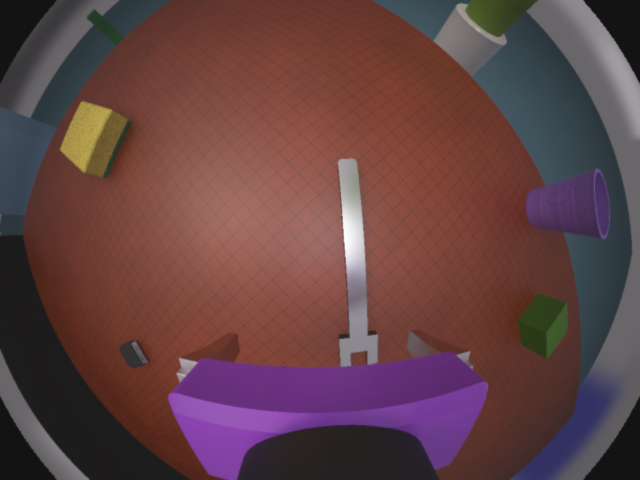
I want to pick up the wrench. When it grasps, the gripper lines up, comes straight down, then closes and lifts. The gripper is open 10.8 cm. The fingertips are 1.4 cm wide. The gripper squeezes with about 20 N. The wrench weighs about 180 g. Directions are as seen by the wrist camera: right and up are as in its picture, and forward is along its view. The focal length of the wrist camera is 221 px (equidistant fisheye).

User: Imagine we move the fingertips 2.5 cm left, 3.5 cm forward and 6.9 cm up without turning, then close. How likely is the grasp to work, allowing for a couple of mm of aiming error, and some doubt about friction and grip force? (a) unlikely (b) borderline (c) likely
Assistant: b

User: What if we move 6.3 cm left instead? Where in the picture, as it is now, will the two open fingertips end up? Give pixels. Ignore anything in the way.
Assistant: [162, 329] and [309, 344]

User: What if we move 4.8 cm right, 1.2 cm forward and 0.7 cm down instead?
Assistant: [315, 348] and [457, 332]

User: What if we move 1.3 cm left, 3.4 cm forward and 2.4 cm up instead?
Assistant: [235, 293] and [378, 293]
